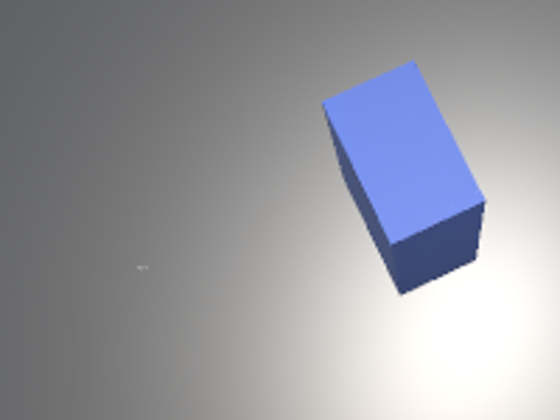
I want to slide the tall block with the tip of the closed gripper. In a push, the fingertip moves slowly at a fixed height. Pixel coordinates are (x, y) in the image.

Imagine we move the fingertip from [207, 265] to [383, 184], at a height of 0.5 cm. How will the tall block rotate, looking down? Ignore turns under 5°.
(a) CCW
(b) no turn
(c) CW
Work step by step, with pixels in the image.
In the image, it goes mostly right.
The center of mass is at [406, 188]. Projected to the push's height, it's at [408, 214].
The push's line passes above the center of mass.
Pushing right, above the center of mass, turns it clockwise.
Answer: c
